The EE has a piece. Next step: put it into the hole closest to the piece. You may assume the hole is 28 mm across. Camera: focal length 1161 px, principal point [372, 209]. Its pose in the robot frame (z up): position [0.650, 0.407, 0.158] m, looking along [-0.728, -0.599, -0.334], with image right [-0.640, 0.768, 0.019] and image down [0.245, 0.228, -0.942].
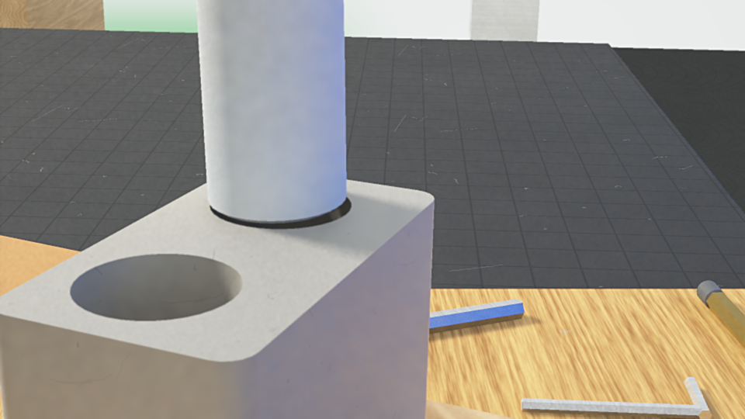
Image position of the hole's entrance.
[281, 204]

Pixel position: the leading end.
[277, 200]

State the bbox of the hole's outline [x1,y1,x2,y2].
[210, 182, 351, 229]

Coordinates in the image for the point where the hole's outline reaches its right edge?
[351, 203]

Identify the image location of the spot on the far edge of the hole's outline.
[280, 182]

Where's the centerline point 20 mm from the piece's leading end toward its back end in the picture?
[274, 102]

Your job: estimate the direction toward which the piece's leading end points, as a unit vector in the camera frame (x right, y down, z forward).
[0.00, 0.93, 0.36]

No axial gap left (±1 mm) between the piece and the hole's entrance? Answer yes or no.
Yes

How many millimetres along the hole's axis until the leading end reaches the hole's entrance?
0.6 mm

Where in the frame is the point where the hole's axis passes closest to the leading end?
[281, 201]

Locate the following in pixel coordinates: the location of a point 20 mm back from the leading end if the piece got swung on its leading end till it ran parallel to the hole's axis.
[276, 102]

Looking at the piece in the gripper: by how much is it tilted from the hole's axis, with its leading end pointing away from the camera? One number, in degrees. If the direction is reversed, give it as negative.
1

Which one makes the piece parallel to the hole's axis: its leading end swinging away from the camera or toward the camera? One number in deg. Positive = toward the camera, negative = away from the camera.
1

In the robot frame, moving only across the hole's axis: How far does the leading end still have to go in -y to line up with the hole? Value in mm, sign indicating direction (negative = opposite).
-1.0

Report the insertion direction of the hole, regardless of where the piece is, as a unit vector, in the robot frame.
[0.00, 0.00, -1.00]

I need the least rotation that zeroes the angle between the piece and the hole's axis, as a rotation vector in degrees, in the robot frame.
[0, -2, 0]

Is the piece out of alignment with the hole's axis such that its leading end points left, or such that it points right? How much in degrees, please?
Right, 1°

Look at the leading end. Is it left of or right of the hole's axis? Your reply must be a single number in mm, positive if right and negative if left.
-0.6
